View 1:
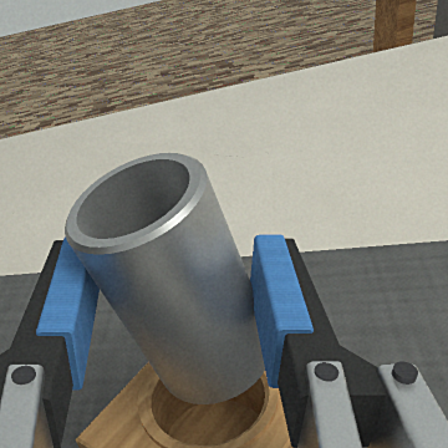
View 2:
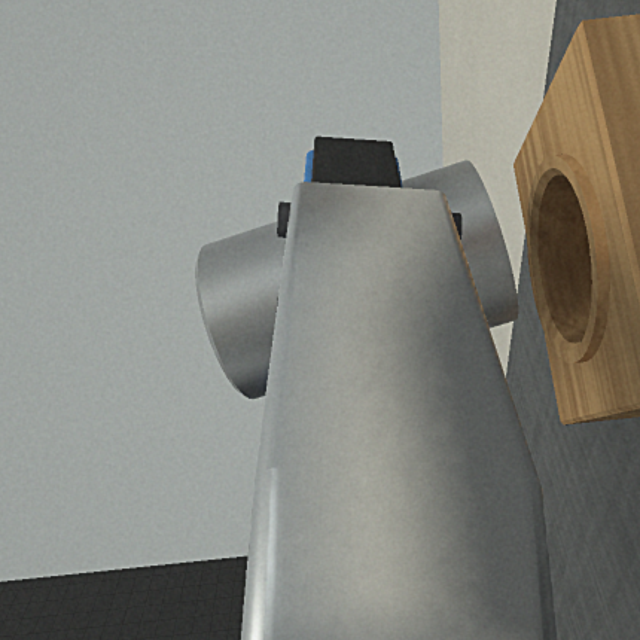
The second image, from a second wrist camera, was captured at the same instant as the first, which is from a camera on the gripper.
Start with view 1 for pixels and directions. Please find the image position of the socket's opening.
(206, 392)
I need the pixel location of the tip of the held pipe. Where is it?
(214, 352)
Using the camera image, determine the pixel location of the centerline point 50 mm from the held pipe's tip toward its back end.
(151, 233)
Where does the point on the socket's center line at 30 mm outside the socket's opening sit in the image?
(192, 327)
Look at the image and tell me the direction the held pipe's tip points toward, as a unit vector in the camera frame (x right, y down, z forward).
[0.36, 0.68, 0.64]
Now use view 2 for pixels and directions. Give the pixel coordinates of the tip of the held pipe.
(489, 240)
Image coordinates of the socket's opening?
(556, 260)
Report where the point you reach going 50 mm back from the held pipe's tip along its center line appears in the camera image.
(276, 307)
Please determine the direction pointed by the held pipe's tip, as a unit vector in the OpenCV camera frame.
[0.95, -0.30, -0.08]
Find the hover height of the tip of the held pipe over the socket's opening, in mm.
14.4 mm
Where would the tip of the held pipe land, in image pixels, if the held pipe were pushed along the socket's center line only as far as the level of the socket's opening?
(554, 233)
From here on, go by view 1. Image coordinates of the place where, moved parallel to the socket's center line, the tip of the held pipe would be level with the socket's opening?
(220, 382)
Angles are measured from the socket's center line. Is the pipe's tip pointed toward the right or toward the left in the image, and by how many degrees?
Toward the right, 12°
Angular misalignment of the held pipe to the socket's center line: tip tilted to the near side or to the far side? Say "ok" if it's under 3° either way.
ok
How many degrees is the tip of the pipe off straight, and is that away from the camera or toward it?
2°, away from the camera
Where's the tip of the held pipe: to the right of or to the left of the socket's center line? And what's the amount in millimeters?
Right, 5.0 mm
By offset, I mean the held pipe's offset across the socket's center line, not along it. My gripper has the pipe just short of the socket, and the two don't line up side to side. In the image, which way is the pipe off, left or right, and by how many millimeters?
Right, 5.0 mm
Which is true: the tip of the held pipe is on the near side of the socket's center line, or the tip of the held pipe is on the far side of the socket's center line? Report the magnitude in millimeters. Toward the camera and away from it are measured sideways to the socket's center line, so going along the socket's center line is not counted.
Far side, 3.1 mm
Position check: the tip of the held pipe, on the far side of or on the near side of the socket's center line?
Far side
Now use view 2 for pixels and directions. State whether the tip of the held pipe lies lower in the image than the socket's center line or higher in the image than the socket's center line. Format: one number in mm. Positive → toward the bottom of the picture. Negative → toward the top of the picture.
-5.9
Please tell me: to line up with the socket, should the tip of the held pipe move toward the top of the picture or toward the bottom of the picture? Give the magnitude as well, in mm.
Down, 5.9 mm
